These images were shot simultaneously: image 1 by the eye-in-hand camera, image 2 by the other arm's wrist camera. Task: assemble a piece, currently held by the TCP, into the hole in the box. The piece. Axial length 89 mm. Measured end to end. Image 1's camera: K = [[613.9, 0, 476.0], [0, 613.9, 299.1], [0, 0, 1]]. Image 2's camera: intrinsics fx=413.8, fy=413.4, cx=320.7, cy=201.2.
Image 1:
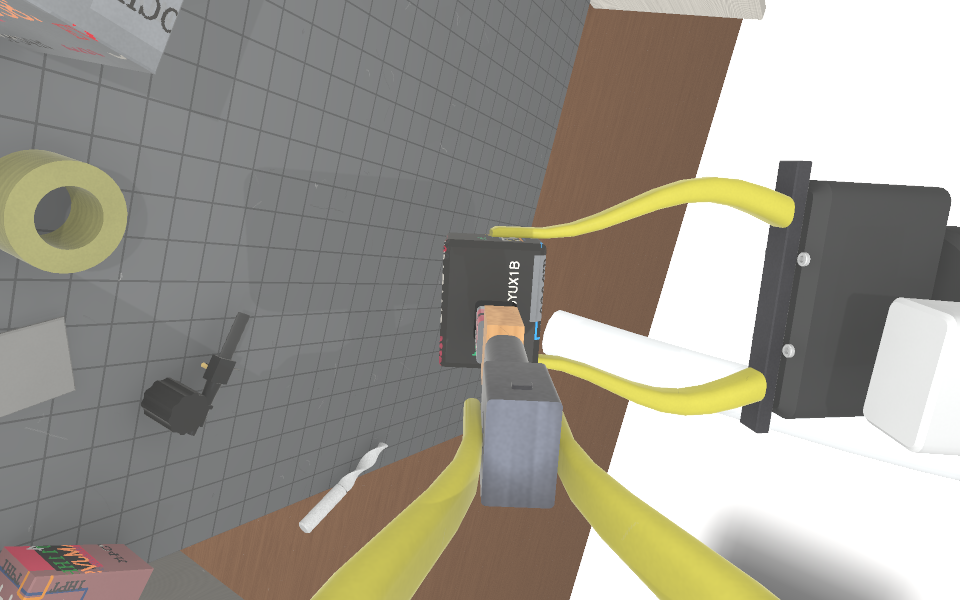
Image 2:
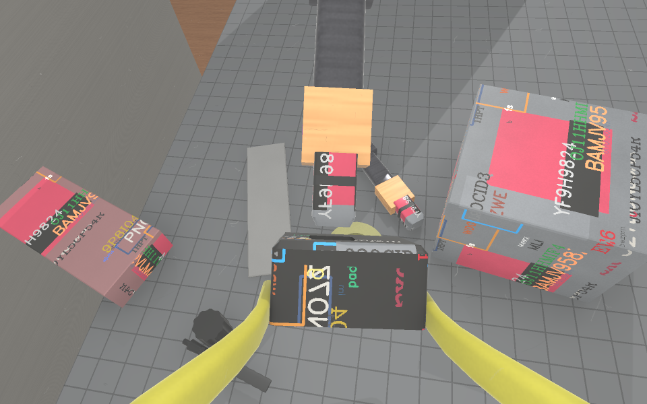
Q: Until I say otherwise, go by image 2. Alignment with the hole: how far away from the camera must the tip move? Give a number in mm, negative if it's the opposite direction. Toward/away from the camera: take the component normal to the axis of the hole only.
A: 0.0

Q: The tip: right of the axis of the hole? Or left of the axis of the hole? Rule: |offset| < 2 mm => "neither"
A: neither

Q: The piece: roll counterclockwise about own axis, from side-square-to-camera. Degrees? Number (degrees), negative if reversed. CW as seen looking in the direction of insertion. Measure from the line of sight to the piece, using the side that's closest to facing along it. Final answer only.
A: 3
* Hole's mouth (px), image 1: [495, 321]
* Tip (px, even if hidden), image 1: [495, 324]
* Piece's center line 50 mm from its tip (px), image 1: [506, 378]
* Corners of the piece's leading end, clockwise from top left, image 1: [480, 308], [512, 309], [510, 340], [479, 338]
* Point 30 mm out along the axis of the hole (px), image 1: [500, 348]
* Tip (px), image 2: [332, 225]
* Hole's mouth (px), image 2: [331, 237]
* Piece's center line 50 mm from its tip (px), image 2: [339, 57]
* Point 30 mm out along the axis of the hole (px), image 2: [335, 136]
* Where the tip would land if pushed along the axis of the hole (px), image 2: [331, 237]
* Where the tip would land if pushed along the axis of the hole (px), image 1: [495, 321]
